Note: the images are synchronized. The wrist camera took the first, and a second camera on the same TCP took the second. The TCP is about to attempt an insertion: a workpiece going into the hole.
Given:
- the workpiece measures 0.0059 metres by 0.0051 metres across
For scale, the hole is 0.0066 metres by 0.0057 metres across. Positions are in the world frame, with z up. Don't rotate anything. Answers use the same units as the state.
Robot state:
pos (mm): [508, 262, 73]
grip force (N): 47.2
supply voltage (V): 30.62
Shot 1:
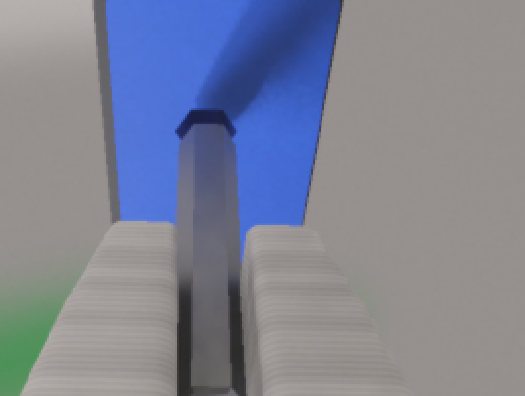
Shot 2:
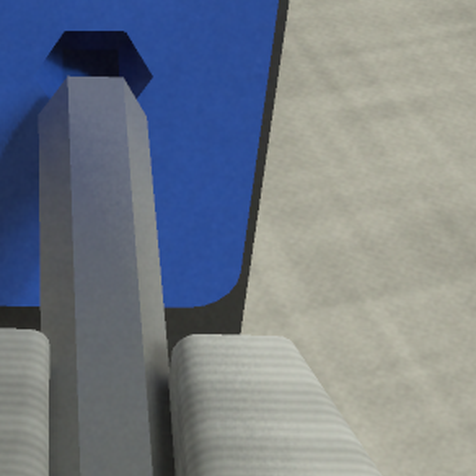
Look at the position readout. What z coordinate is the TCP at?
73 mm

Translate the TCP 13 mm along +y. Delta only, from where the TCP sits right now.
[0, 13, 0]

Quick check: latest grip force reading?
47.2 N
